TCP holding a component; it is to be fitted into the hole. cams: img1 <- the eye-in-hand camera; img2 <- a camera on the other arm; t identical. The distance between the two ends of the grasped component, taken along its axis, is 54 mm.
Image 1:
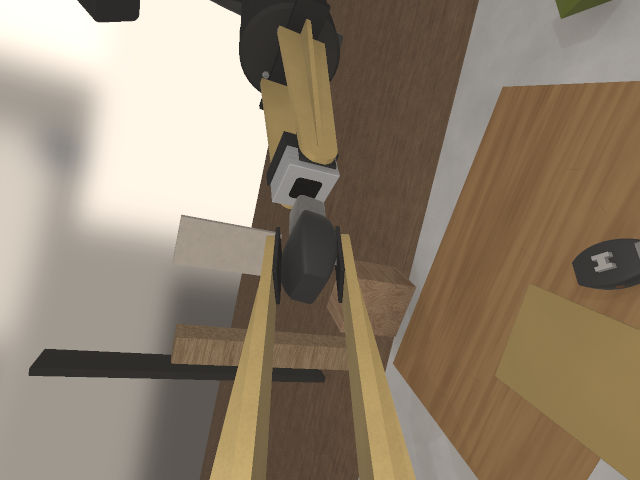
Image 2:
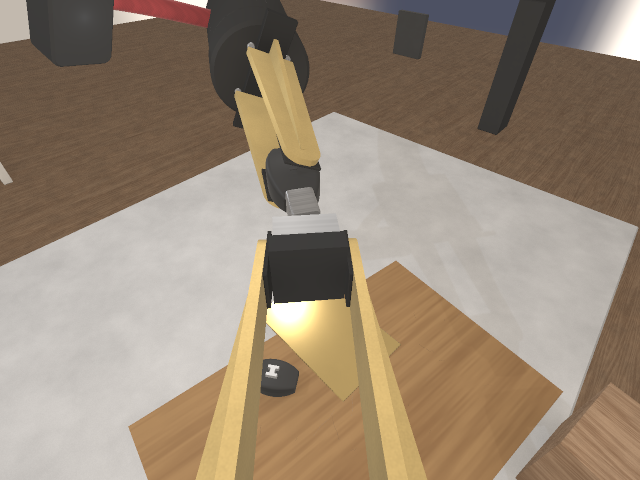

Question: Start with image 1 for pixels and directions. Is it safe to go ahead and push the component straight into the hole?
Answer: Not yet. Swing the component's tail end 5 degrees to the right and 12 degrees away from the viewer, pivoting on its leading end. Move the component 1 mm to the right and 1 mm toward the viewer. Then push it straight in.

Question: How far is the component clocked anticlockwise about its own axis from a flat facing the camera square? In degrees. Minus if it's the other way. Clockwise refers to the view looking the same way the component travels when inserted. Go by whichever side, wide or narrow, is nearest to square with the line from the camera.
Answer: -24

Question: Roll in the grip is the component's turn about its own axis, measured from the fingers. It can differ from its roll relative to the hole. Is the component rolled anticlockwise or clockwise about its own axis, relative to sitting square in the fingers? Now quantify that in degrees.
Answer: 24 degrees clockwise
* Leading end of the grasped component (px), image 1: x=307, y=208
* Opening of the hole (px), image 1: x=305, y=189
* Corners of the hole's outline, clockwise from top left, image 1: x=297, y=176, x=323, y=182, x=312, y=202, x=287, y=196
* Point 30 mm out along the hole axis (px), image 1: x=312, y=234
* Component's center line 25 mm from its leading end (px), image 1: x=307, y=241
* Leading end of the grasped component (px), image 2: x=306, y=222
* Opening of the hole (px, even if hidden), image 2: x=304, y=238
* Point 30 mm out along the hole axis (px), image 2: x=300, y=201
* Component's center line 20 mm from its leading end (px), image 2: x=297, y=194
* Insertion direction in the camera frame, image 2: [0.11, 0.65, -0.75]
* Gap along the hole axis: 12 mm
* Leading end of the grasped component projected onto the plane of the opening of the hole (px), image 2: x=308, y=238
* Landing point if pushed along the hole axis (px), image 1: x=304, y=191
